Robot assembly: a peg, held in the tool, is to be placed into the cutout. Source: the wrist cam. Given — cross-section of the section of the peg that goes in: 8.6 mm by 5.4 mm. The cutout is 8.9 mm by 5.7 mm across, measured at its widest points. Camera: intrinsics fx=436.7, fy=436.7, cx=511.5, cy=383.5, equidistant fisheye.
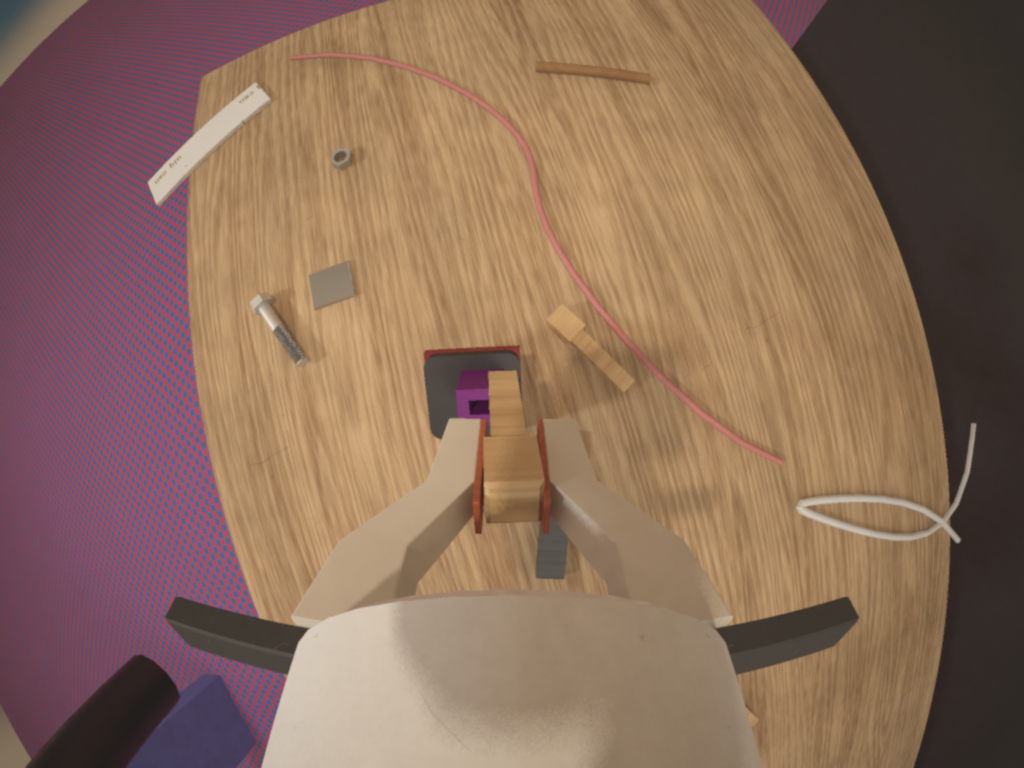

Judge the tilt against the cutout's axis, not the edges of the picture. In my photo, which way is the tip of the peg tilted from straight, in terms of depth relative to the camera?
Toward the camera
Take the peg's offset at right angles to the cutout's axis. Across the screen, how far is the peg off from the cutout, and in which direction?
6.6 mm to the right
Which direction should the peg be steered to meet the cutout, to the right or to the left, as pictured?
It should be steered to the left.
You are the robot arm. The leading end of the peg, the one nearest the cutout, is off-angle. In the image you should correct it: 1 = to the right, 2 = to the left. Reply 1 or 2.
1
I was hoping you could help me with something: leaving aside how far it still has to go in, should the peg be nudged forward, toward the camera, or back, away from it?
back
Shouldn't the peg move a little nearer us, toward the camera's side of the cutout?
No
